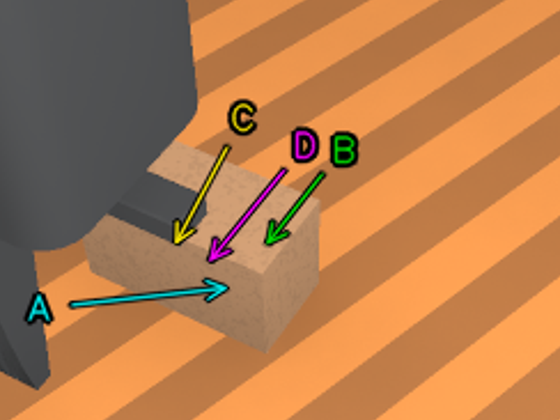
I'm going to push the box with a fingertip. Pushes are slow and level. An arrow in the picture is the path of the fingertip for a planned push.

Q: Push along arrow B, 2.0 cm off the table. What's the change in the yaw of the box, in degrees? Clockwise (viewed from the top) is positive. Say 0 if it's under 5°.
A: 18
